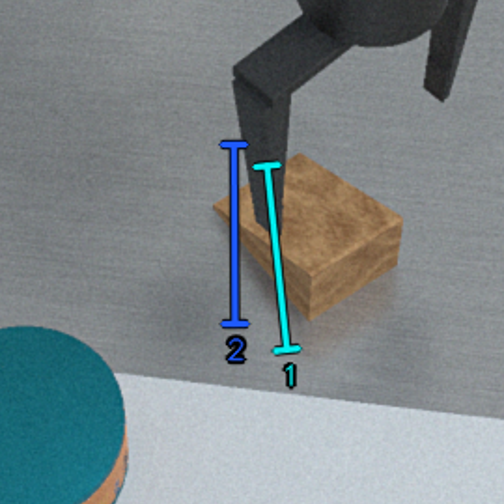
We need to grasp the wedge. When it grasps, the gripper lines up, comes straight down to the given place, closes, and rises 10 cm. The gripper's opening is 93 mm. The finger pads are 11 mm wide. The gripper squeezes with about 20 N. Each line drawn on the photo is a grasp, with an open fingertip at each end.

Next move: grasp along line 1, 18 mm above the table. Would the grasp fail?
Yes
